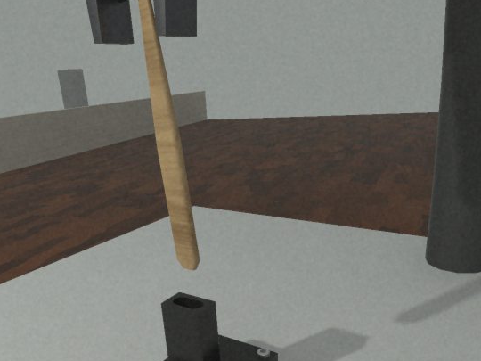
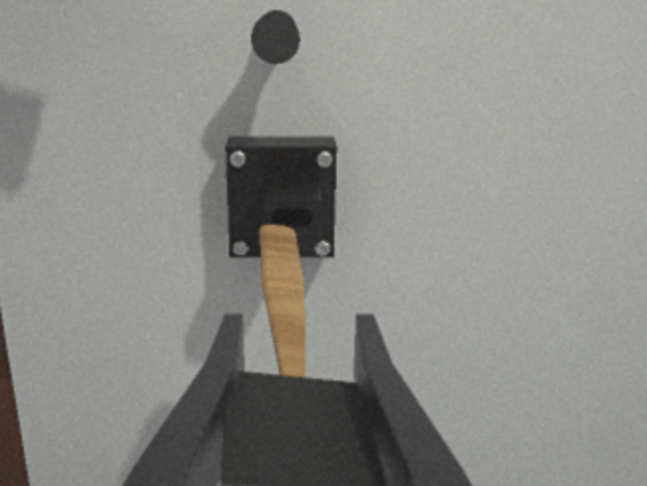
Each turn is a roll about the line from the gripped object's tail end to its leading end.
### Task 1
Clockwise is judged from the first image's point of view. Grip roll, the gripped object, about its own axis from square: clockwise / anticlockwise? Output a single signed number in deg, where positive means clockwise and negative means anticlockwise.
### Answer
+8.4
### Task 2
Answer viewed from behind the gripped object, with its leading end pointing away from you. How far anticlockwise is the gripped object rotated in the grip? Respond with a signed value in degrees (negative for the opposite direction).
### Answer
-8.4
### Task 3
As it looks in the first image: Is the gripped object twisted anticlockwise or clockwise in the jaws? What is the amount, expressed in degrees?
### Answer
clockwise, 8.4 degrees
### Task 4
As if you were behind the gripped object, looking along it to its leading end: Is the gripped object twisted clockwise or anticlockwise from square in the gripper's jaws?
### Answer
clockwise
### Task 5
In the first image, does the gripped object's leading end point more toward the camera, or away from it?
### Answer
away
